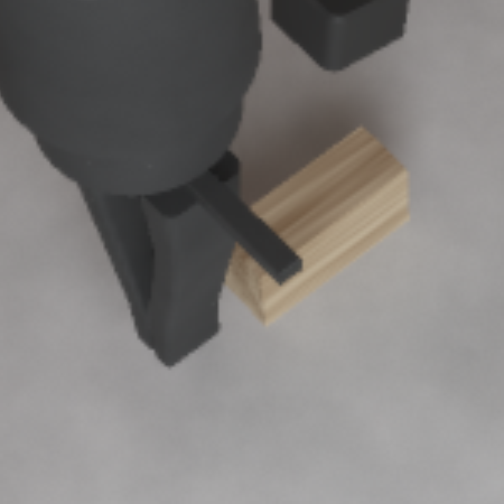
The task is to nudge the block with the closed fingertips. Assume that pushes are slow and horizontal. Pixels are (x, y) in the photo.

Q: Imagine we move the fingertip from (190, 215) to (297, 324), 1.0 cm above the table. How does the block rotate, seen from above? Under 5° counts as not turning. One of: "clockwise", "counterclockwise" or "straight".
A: counterclockwise
